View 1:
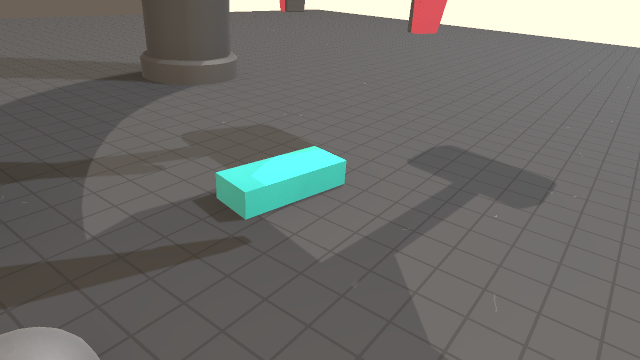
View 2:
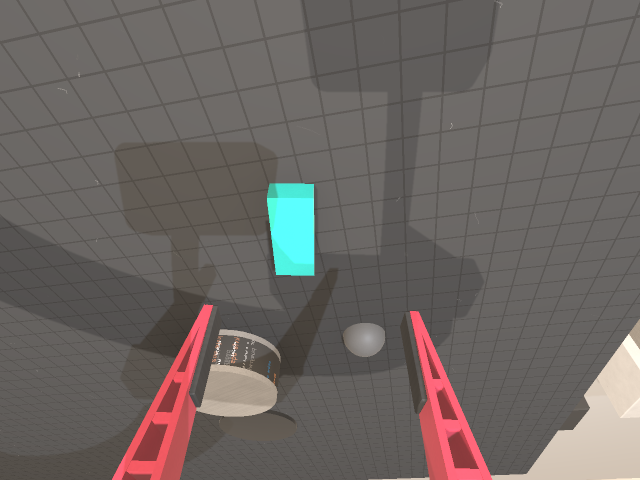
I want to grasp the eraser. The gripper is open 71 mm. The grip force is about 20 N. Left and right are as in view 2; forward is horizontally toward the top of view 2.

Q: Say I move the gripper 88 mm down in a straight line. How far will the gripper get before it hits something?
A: About 79 mm
